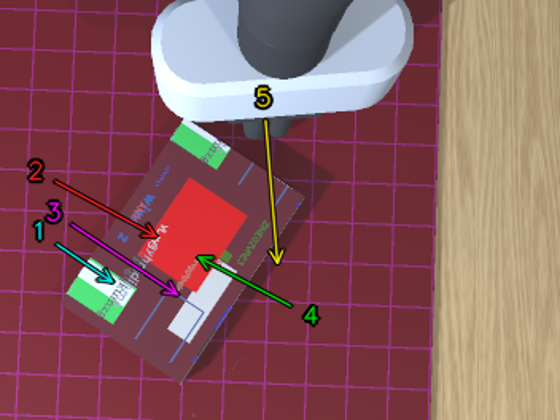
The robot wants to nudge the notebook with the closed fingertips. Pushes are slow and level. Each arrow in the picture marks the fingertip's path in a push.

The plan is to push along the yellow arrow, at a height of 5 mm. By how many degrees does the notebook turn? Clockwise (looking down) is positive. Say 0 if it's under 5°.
34
